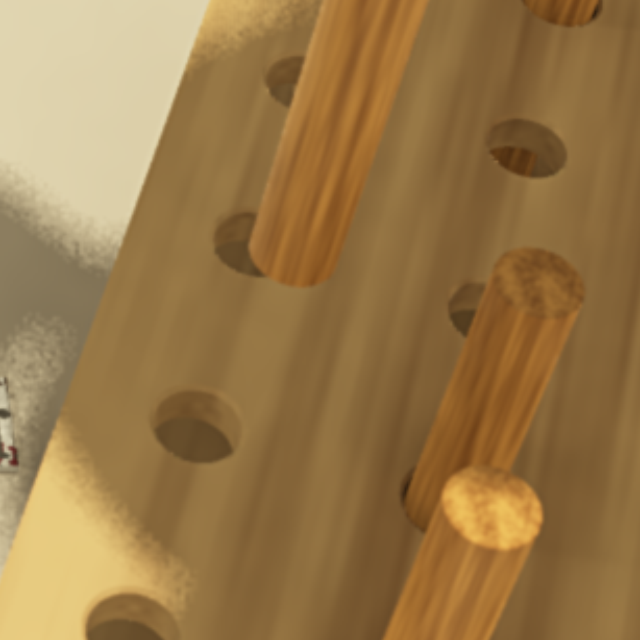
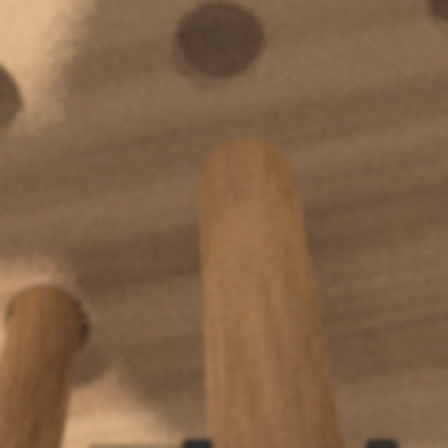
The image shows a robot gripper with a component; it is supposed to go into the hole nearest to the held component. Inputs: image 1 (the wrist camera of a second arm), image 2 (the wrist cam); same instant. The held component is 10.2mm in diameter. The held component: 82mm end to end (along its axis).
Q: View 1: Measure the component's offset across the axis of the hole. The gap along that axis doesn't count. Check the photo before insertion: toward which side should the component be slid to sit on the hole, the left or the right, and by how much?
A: The left, 5.3 mm
